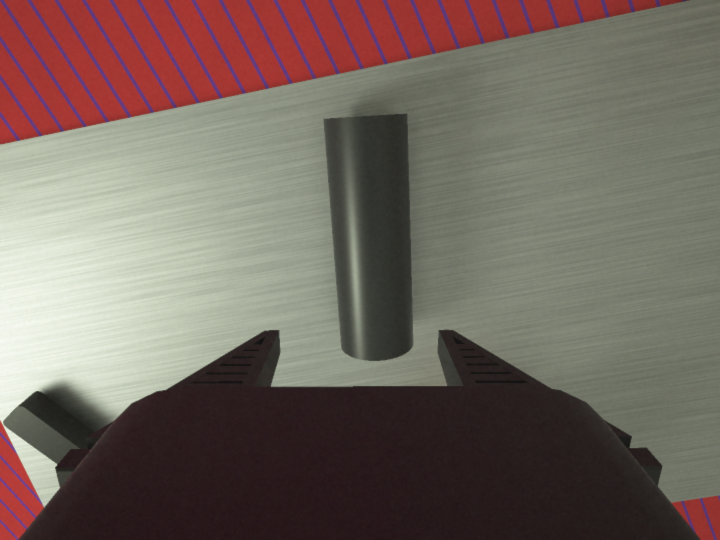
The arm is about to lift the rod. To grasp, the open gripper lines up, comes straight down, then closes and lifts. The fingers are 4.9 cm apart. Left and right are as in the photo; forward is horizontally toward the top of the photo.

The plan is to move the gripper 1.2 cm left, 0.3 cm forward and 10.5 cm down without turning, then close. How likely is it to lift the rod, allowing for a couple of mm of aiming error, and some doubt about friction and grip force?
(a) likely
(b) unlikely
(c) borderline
b
